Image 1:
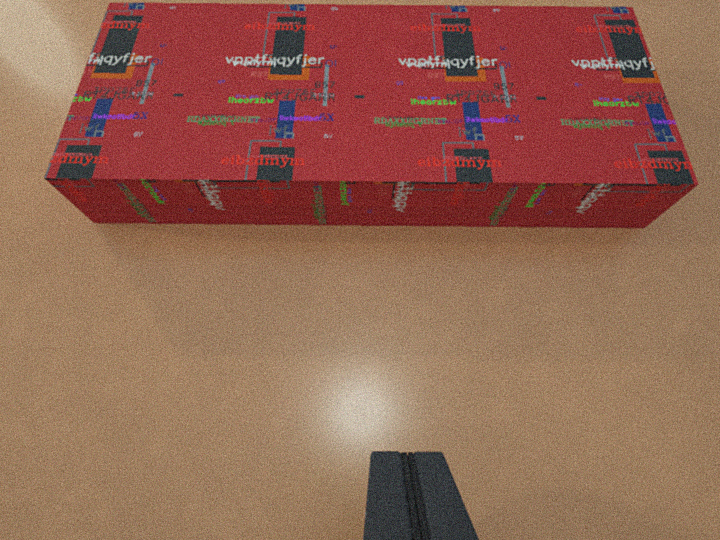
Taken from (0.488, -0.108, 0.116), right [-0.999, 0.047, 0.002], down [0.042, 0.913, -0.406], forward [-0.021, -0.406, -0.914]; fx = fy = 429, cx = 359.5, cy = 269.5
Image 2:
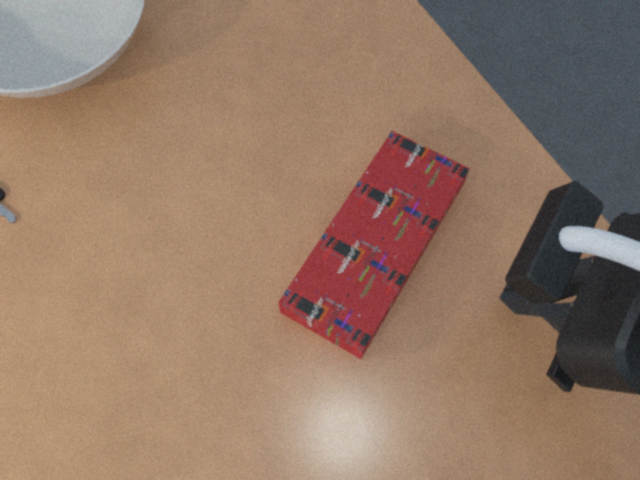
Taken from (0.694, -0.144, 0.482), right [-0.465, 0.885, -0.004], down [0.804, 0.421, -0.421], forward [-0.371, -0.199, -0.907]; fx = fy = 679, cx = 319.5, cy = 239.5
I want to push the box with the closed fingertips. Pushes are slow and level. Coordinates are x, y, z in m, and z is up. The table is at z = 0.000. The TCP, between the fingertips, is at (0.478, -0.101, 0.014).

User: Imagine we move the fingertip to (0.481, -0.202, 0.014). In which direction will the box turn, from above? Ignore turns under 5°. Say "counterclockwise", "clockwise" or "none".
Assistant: none

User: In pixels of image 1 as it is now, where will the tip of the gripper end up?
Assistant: (367, 125)
